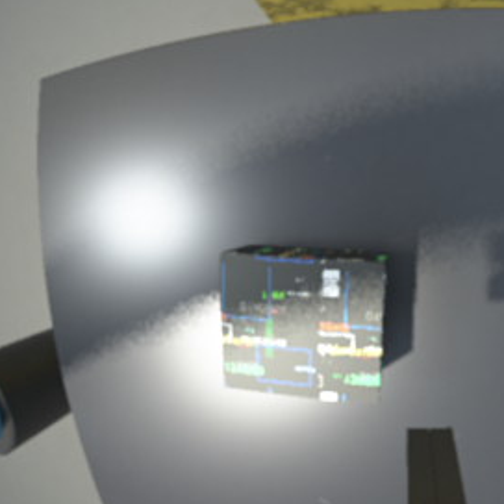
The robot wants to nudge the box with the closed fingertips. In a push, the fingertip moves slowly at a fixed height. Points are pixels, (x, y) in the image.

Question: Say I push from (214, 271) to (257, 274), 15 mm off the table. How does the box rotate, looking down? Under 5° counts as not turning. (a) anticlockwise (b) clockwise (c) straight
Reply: b
